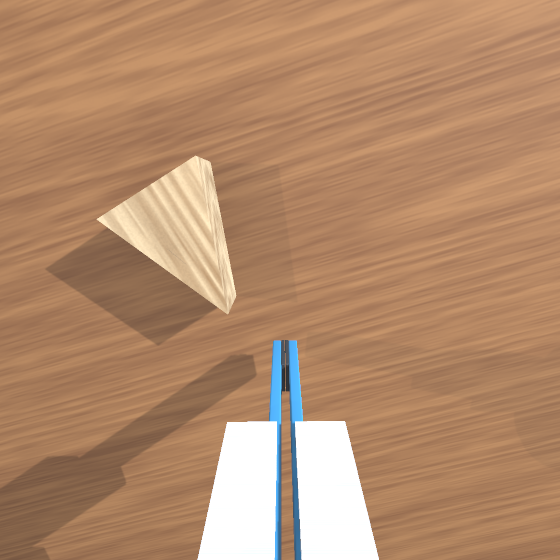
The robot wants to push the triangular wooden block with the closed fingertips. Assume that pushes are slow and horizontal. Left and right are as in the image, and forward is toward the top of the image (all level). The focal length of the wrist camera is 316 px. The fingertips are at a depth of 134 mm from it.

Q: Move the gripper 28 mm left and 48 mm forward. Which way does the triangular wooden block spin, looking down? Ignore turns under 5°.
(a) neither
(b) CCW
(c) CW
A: c
